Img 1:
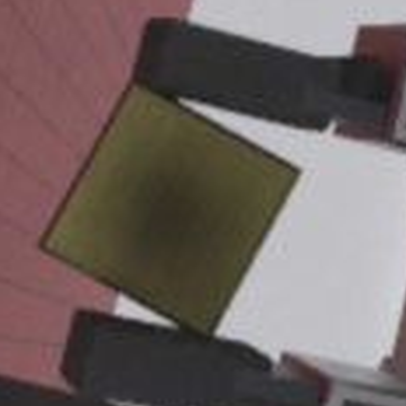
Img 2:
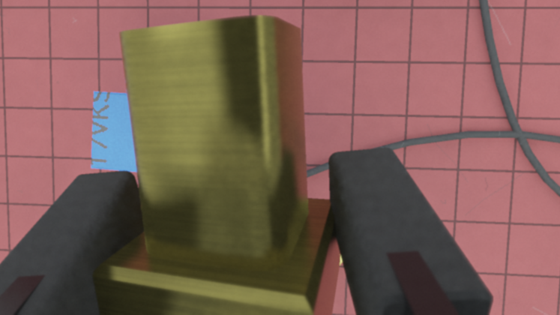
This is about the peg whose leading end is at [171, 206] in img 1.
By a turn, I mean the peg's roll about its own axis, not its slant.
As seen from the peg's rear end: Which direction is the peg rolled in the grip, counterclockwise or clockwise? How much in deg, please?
counterclockwise, 15 degrees
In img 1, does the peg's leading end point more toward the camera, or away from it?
toward
